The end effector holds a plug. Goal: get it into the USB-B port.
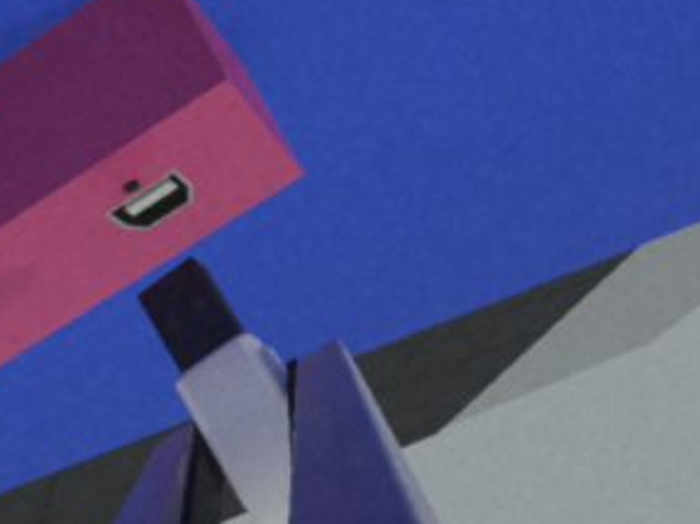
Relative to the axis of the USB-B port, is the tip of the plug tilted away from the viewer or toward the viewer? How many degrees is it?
4.2 degrees away
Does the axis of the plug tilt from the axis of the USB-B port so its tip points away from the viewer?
yes
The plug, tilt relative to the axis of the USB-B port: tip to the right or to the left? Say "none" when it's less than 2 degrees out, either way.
left
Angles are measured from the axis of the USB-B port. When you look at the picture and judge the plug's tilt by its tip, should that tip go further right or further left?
The tip should go further right.
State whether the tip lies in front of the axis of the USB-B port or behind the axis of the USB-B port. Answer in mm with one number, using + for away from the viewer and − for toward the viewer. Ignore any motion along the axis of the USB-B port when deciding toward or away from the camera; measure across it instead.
2.4
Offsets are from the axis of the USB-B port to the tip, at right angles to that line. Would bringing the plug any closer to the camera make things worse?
No
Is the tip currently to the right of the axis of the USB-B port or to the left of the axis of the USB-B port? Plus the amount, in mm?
2.1 mm left
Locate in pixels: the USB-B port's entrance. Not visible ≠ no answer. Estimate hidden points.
(154, 203)
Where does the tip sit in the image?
(175, 283)
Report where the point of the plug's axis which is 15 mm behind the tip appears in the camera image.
(236, 386)
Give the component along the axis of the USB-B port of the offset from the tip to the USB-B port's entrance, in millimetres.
9.2
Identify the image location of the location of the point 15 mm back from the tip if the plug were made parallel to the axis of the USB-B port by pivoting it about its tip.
(231, 392)
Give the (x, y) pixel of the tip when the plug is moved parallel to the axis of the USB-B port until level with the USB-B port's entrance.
(143, 220)
